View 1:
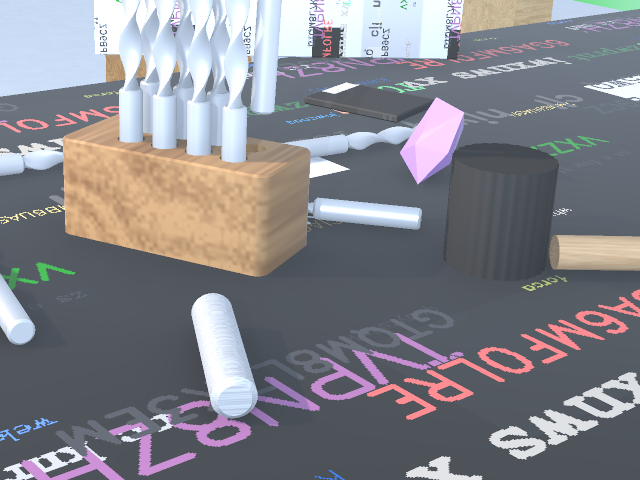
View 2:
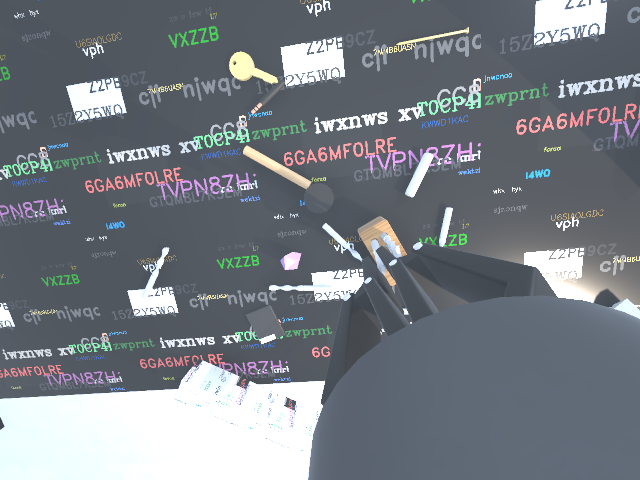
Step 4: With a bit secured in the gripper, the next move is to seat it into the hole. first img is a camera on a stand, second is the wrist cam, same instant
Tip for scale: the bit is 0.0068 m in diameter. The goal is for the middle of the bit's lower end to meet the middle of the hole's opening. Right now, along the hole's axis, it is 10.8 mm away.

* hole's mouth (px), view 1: (252, 148)
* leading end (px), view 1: (262, 112)
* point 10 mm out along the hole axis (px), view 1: (253, 114)
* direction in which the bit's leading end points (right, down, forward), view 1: [-0.08, 0.95, 0.30]
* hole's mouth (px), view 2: (374, 241)
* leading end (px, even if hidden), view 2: (374, 242)
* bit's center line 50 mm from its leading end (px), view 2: (379, 259)
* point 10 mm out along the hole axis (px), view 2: (376, 244)
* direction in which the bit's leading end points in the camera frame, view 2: [0.13, -0.25, 0.96]
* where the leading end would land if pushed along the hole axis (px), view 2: (372, 240)
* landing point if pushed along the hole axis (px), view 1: (260, 148)
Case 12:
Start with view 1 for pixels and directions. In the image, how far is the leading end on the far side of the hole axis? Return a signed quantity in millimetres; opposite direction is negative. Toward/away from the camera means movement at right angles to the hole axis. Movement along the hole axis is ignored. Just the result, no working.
-0.4
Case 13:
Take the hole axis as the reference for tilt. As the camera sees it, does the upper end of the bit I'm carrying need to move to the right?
No
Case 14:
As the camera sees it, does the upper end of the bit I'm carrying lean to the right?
Yes
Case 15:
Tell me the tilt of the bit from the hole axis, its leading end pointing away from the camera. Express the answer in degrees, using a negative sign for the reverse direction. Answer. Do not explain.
-3.8
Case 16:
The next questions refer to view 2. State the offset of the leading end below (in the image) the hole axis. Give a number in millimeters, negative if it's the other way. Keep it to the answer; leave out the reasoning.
-1.6
